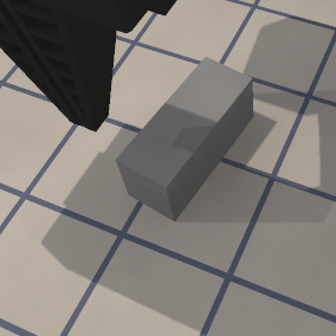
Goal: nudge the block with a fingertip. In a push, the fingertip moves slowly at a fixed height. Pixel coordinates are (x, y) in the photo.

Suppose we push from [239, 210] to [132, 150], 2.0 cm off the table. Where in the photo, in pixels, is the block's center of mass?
[190, 136]

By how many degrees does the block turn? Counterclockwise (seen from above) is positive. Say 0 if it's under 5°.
-46
